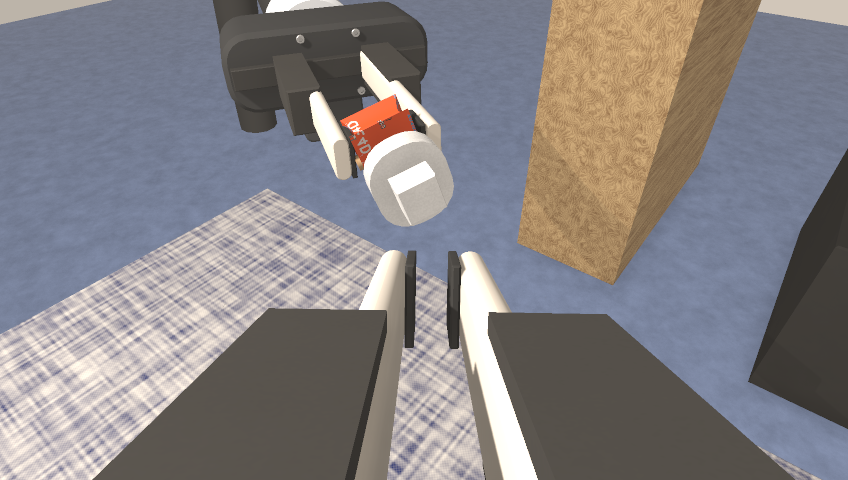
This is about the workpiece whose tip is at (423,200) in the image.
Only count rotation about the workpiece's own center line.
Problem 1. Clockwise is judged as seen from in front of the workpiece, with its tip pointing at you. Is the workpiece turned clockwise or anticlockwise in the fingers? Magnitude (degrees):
18° anticlockwise
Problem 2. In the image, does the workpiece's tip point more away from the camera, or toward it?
toward
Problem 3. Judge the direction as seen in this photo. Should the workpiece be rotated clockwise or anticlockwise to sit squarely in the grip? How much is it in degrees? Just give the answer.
18° clockwise
